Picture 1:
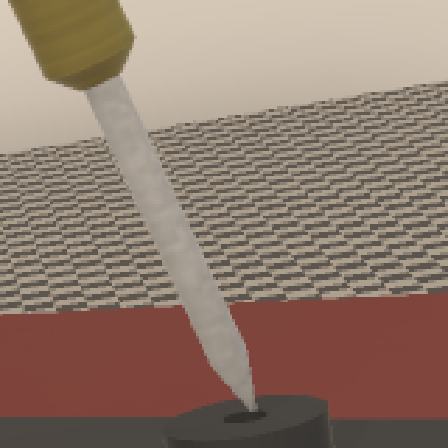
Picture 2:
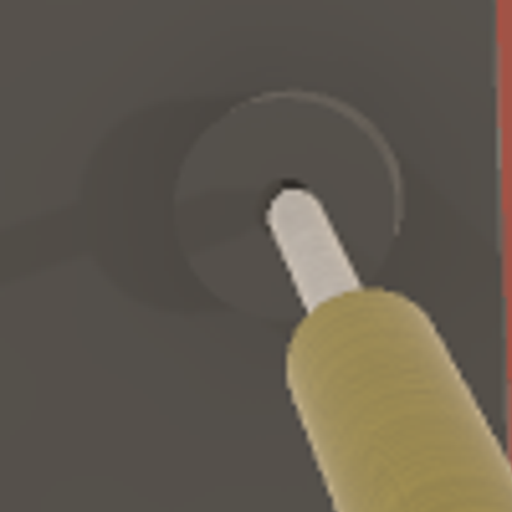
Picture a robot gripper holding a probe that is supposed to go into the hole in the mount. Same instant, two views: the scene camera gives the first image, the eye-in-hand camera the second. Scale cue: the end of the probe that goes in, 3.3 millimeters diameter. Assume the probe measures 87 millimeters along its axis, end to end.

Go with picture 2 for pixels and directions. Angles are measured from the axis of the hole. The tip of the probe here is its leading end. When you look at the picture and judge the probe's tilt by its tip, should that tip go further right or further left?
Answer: The tip should go further right.
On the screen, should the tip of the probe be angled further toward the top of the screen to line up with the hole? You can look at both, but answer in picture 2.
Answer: No
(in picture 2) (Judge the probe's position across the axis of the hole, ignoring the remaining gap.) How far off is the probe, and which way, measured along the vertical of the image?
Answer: 1.0 mm toward the top
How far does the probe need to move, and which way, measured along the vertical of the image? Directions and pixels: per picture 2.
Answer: 1.0 mm toward the bottom
